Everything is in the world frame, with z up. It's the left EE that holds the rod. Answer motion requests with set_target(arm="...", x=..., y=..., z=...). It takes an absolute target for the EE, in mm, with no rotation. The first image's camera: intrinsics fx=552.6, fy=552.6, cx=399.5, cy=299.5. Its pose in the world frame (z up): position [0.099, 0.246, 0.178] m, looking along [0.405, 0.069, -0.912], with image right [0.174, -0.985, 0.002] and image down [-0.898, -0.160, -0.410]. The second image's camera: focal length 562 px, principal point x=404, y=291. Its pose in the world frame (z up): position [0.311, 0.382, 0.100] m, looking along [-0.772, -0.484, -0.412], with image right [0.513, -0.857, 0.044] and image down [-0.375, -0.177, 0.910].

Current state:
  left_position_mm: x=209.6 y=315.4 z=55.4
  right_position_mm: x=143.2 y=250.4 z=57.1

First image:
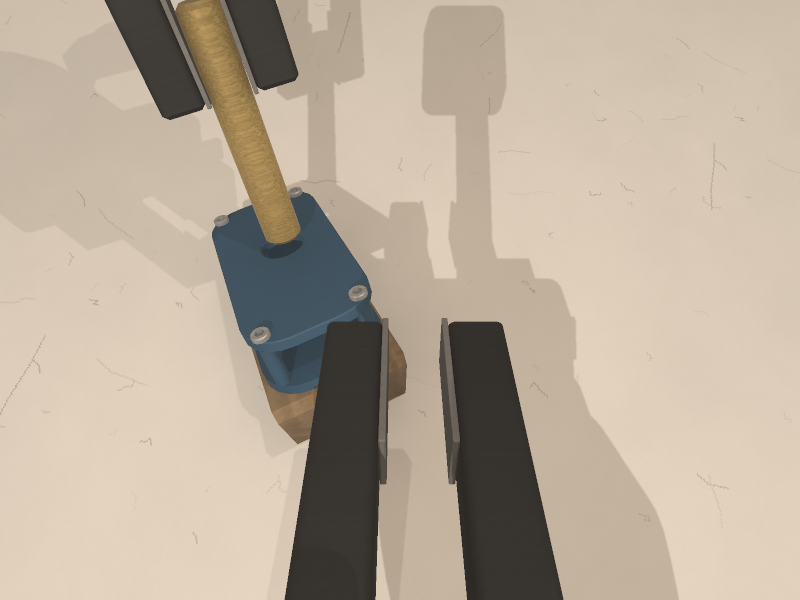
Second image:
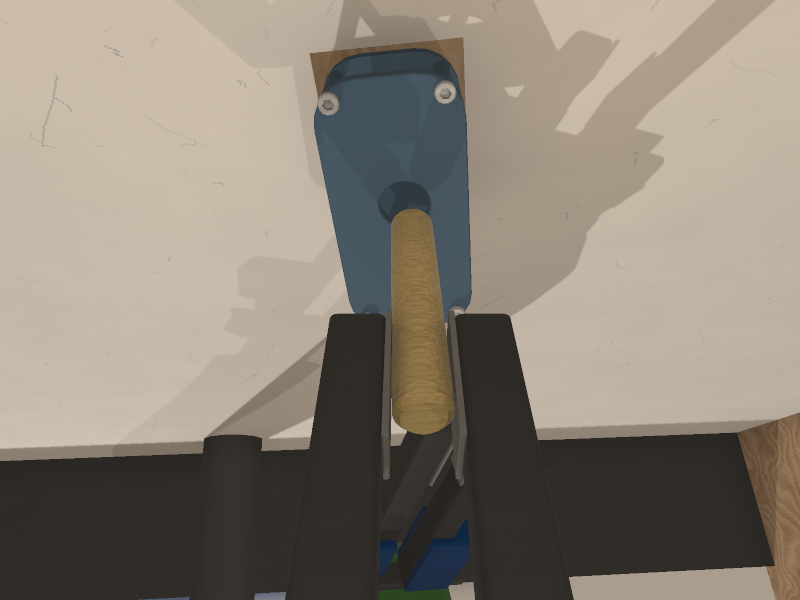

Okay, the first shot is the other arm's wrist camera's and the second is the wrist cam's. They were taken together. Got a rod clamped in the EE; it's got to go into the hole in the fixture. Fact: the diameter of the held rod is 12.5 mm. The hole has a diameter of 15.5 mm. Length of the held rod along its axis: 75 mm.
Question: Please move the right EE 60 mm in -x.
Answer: set_target(arm="right", x=83.2, y=250.4, z=57.1)

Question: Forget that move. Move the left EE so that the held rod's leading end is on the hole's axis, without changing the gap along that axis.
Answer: set_target(arm="left", x=211.6, y=318.9, z=53.5)
